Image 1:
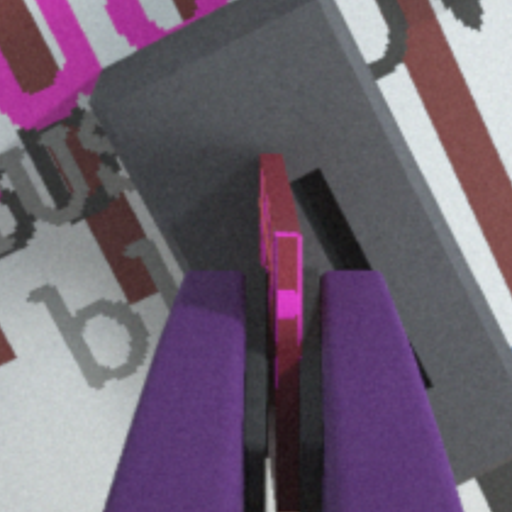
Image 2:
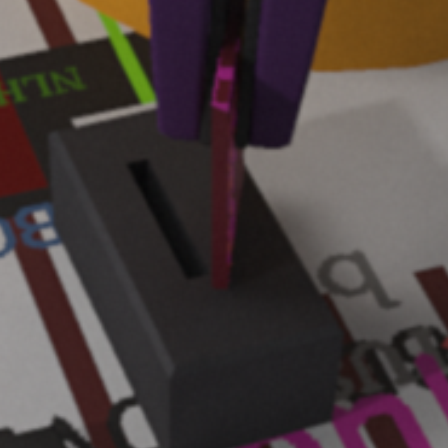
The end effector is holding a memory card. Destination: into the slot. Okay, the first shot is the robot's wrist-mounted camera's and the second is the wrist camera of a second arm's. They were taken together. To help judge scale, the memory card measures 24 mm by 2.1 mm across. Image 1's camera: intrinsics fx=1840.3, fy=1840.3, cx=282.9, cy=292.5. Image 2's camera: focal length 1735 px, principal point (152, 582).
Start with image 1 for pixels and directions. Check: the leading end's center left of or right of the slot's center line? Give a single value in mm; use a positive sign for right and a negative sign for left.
-8.7

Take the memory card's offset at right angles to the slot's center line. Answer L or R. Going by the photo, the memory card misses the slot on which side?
L

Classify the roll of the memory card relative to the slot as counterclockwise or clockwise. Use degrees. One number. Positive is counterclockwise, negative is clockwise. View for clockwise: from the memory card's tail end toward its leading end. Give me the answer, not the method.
-27

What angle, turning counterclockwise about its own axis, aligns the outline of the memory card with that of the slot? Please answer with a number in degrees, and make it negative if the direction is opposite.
27

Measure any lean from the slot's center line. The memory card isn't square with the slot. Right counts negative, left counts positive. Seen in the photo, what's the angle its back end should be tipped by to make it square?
2°

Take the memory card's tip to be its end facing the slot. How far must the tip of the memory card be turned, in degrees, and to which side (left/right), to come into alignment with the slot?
2 degrees, right

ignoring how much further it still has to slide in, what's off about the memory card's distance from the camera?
it's too close
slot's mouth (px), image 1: (362, 286)
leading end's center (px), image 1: (270, 273)
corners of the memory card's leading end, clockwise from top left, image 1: (259, 152), (281, 152), (281, 389), (260, 389)
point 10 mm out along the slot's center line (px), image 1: (369, 317)
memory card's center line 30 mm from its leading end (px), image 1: (286, 370)
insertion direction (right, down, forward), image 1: [-0.02, -0.29, 0.96]
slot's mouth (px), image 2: (166, 217)
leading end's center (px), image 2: (228, 228)
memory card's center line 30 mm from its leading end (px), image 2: (230, 54)
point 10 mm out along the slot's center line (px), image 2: (167, 162)
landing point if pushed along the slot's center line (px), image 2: (228, 230)
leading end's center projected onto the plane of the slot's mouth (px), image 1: (270, 272)
